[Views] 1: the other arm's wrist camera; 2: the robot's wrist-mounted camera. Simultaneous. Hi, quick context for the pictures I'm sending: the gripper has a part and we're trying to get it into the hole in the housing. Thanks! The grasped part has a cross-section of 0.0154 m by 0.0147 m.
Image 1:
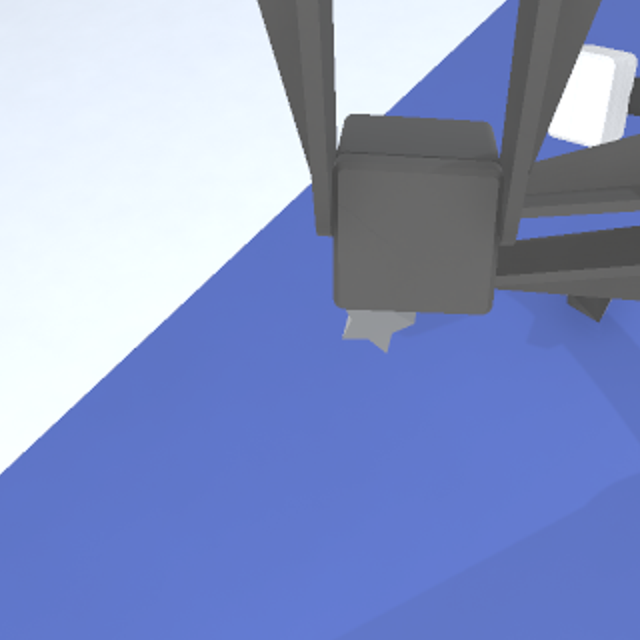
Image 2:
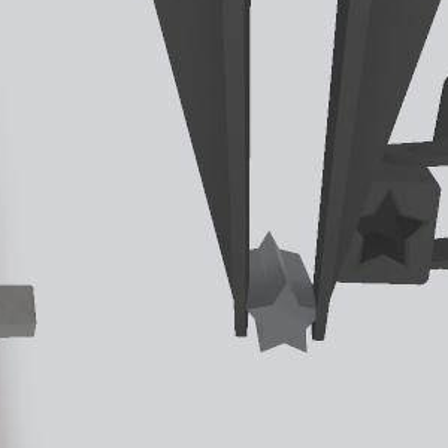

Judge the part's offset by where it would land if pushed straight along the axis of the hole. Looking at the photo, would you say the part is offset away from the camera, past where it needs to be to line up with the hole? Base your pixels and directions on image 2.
Yes
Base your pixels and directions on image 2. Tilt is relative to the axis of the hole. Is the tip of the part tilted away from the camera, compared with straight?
Yes
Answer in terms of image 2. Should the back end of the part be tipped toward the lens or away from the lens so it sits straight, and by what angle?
Away from the lens, 4°
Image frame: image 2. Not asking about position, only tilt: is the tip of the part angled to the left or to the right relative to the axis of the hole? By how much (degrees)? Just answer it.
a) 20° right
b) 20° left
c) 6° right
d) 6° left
d
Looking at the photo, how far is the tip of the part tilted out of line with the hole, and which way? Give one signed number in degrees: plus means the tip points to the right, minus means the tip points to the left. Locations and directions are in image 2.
-6°
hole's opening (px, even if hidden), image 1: x=416, y=186
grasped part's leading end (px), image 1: x=373, y=321
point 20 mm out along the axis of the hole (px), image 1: x=416, y=151
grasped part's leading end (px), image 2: x=268, y=262
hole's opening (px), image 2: x=385, y=234
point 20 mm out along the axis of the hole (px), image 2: x=396, y=264
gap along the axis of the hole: 2.4 mm
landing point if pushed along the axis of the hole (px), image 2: x=268, y=259
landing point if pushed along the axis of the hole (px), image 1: x=373, y=327
